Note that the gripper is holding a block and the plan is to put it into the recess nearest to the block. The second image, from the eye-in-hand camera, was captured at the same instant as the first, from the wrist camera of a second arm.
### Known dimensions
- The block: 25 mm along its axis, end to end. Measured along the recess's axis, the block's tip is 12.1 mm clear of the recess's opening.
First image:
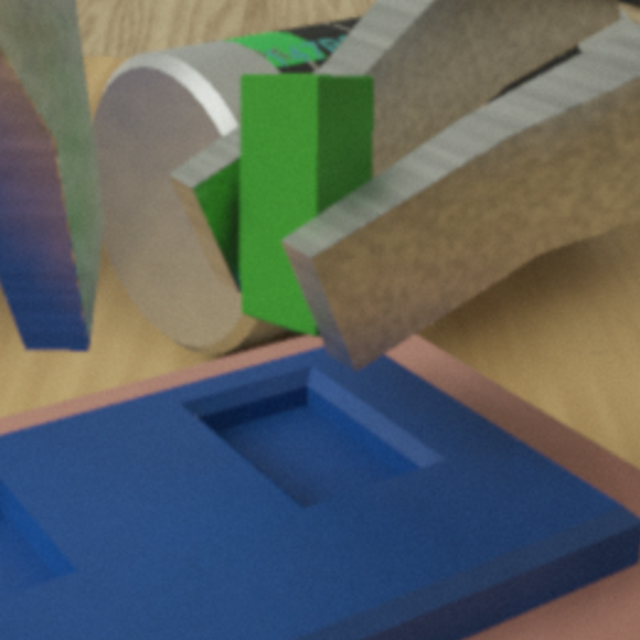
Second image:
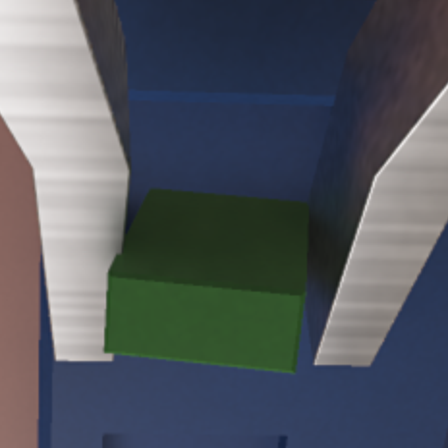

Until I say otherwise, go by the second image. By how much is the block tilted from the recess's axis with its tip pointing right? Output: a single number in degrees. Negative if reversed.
+8
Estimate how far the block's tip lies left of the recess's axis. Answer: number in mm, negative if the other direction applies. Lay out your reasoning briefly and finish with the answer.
Tip at [225, 228], recess at [220, 177]
Gap along the axis ≈ 12.1 mm
Pushed straight in, it lands at [211, 178]
Its miss has a component of 8.9 px left
Scale that way ≈ 10.1 px/mm
Offset = 8.9 / 10.1 = 0.9 mm
Answer: +0.9
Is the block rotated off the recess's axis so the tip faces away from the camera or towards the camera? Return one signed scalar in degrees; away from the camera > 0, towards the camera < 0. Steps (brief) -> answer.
Tip at [225, 228]
20 mm back along its center line: [207, 302]
If it were straight, that would be at [256, 336]
The difference has a component of 43.2 px towards the camera
At about 11.31 px/mm, that's 43.2 / 11.31 = 3.8 mm
Its rear end leans asin(3.8 / 20) = 11° that way, so its tip points away from the camera
Answer: +11
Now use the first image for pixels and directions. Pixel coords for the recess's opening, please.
[307, 430]
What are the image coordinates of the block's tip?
[303, 323]
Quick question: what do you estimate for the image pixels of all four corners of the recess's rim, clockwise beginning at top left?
[197, 405], [307, 373], [425, 456], [307, 496]
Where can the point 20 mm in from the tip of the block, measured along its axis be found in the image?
[304, 124]
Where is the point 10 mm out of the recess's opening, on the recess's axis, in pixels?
[308, 345]
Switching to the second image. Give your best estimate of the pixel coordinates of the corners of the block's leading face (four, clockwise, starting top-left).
[150, 186], [309, 201], [300, 269], [146, 254]
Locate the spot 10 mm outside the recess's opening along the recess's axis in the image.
[233, 218]
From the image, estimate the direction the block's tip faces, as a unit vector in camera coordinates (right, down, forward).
[0.16, -0.41, 0.90]
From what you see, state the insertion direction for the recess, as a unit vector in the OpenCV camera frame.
[-0.03, -0.53, 0.84]
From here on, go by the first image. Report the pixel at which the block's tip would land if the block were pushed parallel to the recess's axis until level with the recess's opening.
[302, 426]
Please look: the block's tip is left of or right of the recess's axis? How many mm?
Left, 0.5 mm
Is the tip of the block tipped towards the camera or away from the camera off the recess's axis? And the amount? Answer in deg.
Towards, 14 degrees
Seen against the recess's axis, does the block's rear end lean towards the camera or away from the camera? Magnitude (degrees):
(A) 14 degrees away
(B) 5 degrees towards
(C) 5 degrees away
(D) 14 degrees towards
A
